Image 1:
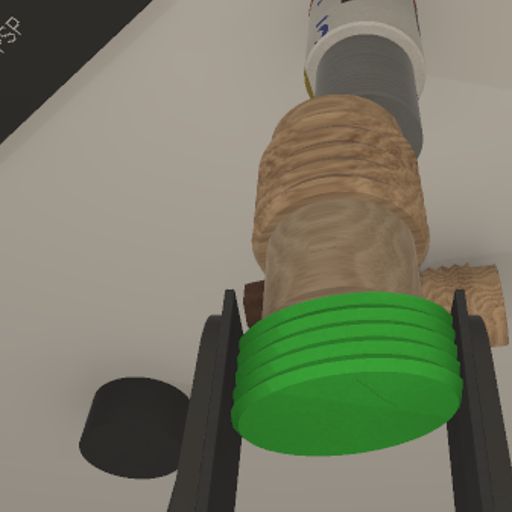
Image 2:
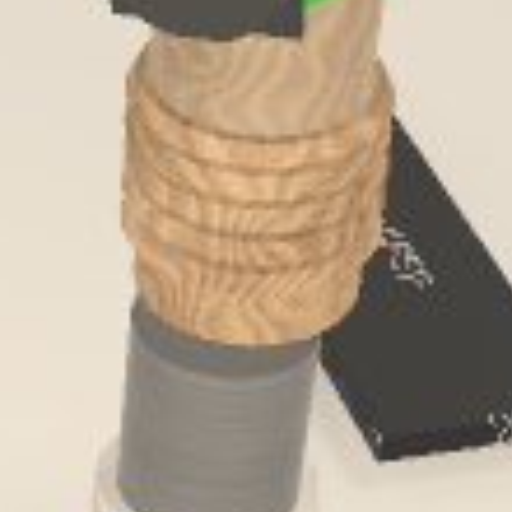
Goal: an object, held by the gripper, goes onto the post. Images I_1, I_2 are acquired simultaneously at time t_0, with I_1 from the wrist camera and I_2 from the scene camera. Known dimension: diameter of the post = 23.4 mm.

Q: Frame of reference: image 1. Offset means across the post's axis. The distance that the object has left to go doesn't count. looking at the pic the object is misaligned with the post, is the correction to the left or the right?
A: to the right
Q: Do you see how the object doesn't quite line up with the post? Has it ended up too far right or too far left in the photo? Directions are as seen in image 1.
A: It's ended up too far left.
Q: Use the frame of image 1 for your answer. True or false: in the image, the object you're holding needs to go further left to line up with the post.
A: False
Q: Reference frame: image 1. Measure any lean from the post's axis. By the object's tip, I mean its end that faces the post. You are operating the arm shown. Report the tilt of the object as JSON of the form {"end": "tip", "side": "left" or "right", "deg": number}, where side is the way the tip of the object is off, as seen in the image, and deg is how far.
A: {"end": "tip", "side": "left", "deg": 2}
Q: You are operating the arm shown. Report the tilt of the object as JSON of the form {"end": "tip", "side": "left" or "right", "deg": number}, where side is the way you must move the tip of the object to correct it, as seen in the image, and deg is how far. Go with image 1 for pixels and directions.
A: {"end": "tip", "side": "right", "deg": 2}
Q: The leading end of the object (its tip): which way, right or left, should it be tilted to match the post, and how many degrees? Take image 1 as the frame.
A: Right, 2°
